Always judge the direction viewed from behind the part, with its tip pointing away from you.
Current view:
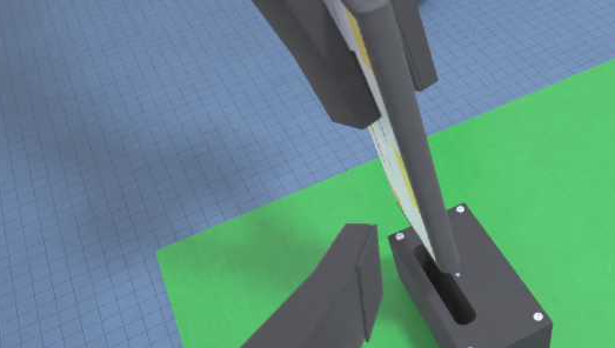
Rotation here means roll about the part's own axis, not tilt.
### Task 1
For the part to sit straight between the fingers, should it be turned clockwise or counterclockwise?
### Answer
Counterclockwise

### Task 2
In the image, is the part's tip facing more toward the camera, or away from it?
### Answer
Away

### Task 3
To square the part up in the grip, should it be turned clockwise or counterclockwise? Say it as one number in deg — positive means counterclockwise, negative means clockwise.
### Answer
17
